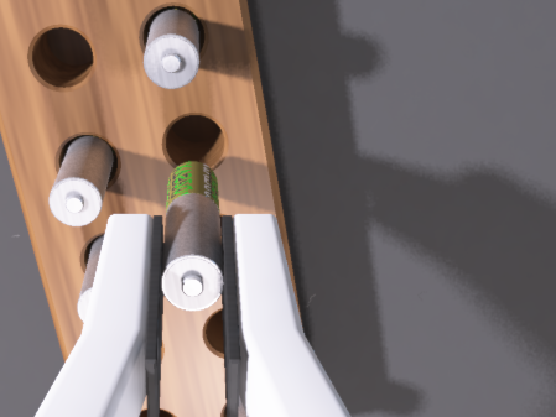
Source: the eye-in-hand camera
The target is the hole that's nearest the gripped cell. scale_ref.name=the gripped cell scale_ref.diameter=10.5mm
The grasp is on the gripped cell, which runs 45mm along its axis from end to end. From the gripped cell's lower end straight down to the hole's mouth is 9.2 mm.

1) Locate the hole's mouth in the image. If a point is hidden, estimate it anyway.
(195, 144)
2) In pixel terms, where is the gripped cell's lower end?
(192, 183)
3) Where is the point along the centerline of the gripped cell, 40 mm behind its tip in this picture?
(192, 272)
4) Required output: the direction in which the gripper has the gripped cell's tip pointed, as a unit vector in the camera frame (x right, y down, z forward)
[0.00, -0.35, 0.94]
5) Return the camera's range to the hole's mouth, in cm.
19.2 cm
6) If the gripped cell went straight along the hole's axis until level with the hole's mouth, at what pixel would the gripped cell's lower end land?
(192, 168)
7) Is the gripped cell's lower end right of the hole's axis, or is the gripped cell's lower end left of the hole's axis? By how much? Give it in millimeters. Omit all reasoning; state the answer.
left, 0.6 mm
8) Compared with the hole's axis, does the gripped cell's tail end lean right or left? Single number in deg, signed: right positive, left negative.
0
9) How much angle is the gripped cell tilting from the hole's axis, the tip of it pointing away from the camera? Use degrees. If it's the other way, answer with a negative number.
-1
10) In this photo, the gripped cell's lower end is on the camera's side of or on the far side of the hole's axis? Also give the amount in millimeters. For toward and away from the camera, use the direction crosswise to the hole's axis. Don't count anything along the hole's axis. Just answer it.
far side, 5.7 mm
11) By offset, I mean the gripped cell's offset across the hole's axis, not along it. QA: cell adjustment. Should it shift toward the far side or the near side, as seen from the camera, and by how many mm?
Near side, 5.7 mm
